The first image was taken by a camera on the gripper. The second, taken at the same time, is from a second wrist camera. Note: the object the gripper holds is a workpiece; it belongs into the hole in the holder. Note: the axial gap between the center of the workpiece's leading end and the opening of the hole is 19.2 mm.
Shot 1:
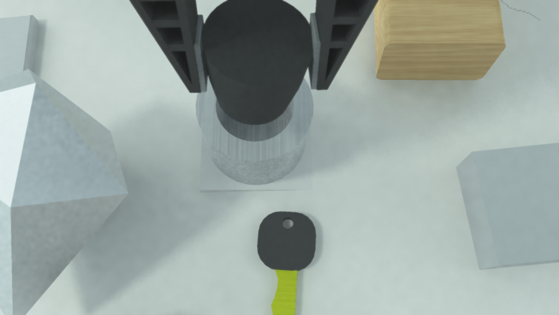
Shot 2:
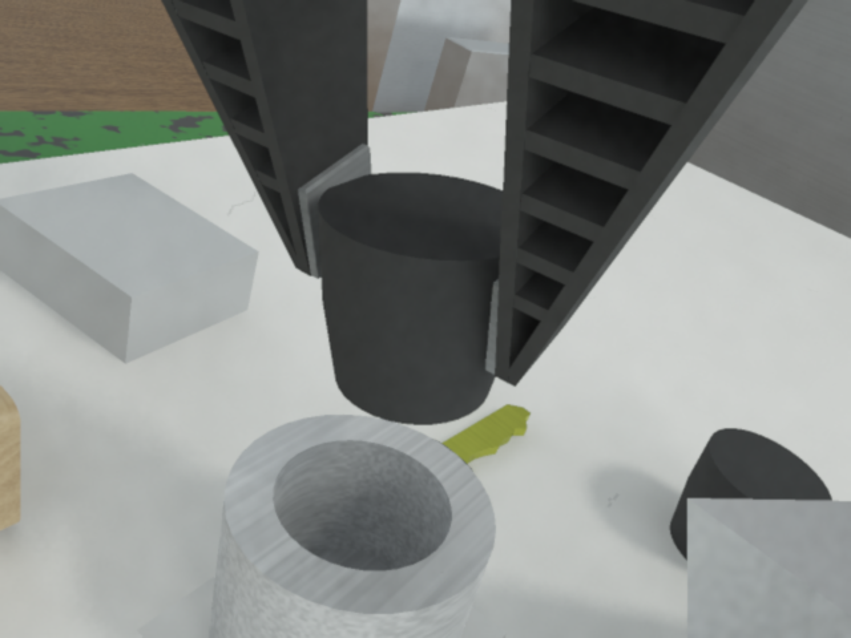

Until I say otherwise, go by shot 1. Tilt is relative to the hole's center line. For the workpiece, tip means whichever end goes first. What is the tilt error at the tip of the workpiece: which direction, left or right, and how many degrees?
Left, 5°
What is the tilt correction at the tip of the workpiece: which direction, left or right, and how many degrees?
Right, 5°
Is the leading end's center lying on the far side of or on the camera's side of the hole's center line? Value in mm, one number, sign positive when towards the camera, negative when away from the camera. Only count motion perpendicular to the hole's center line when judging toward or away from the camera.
5.1
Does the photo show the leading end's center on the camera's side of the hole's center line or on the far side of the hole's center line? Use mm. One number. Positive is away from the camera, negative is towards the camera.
-5.1
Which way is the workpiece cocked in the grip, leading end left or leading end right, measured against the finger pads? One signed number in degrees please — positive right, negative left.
-5
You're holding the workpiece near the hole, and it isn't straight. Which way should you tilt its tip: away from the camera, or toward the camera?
away
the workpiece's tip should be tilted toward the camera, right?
no
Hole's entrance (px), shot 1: (254, 104)
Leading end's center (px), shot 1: (253, 92)
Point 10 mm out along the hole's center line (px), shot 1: (254, 90)
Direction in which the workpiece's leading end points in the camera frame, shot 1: [-0.10, 0.40, 0.91]
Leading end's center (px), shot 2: (412, 375)
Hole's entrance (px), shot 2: (364, 498)
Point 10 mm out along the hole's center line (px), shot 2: (377, 444)
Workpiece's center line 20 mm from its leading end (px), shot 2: (428, 240)
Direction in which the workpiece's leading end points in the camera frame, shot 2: [-0.10, 0.86, 0.50]
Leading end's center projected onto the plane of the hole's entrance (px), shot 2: (386, 482)
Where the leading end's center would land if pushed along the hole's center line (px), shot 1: (254, 119)
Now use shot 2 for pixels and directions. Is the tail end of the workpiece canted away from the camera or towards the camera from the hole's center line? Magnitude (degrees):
Towards, 2°
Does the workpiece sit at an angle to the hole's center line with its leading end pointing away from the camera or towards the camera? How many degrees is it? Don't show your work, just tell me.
Away, 2°
